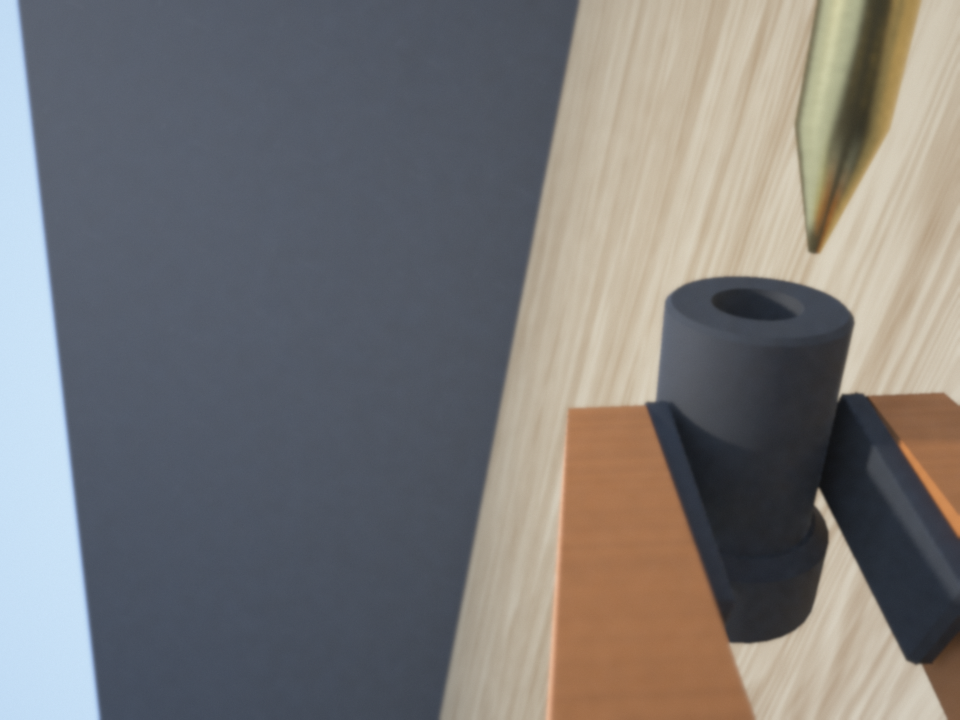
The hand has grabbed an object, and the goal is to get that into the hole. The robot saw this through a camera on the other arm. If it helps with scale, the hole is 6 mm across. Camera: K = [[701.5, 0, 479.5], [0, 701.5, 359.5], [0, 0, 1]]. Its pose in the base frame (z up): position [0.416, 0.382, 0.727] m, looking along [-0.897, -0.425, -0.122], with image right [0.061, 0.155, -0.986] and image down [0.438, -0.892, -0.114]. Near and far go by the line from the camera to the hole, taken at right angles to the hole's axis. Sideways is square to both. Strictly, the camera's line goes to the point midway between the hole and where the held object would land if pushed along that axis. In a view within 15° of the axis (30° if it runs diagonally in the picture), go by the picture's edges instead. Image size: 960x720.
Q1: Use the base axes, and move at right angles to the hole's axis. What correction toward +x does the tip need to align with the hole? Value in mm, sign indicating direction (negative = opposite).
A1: -1.2

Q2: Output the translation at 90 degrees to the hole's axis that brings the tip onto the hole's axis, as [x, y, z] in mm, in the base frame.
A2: [-1.2, -0.5, 2.7]

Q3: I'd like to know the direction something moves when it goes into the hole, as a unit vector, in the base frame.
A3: [0.00, -0.98, -0.19]

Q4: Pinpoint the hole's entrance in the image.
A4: [756, 303]

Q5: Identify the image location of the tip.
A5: [814, 252]

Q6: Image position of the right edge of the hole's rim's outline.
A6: [804, 309]

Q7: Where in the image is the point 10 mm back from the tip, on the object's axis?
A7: [849, 87]

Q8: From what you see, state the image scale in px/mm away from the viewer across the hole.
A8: 5.2

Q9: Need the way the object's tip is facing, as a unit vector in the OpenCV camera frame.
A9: [0.02, 0.89, 0.46]

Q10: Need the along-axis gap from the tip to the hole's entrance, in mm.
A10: 3.9

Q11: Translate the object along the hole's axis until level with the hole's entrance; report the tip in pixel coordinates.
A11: [803, 308]

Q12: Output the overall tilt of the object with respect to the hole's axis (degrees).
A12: 2
